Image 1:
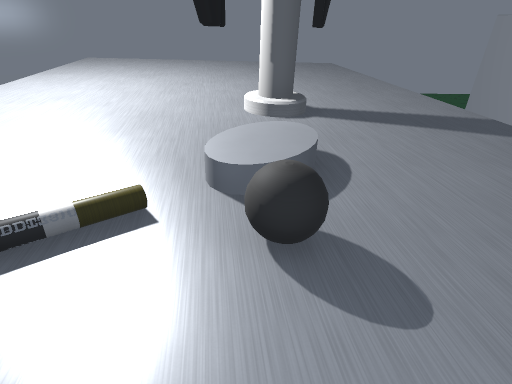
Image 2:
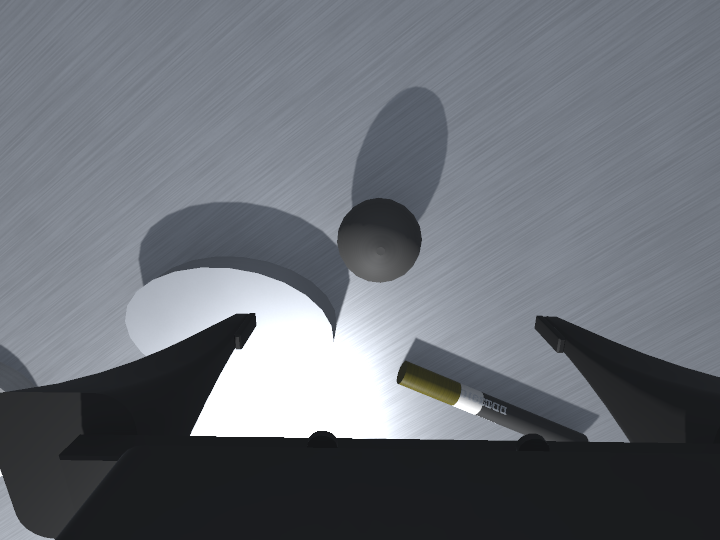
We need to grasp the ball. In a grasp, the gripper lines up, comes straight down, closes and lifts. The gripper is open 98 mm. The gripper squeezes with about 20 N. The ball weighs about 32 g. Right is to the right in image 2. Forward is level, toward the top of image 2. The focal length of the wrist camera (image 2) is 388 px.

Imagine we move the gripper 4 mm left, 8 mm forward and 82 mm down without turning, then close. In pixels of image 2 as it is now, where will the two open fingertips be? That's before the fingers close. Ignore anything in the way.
(288, 243) and (467, 244)

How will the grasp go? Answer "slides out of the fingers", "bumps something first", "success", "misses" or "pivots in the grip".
success
